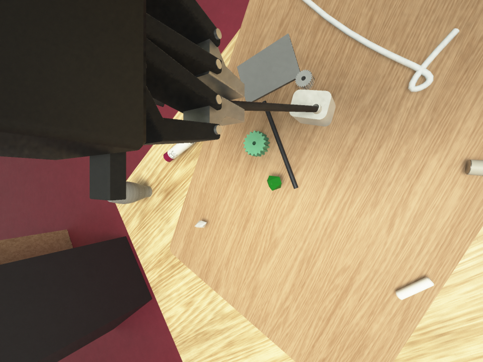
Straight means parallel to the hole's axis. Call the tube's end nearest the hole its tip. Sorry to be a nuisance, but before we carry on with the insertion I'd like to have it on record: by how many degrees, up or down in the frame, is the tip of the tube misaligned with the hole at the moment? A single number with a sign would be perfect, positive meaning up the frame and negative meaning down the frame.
+12°
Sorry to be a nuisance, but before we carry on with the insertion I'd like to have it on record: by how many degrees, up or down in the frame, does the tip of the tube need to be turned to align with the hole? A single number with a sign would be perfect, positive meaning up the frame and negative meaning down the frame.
-12°
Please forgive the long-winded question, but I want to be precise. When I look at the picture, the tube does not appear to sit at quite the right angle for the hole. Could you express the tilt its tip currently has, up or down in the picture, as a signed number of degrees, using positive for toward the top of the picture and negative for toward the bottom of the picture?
+12°
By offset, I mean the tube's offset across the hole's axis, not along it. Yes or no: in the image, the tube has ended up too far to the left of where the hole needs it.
No
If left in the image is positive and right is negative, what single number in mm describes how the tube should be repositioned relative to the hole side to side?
+1.8 mm
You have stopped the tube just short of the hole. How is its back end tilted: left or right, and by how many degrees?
Left, 15°
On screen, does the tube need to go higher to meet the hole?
Yes
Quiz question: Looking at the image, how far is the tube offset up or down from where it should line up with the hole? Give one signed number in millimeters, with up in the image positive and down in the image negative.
-5.4 mm
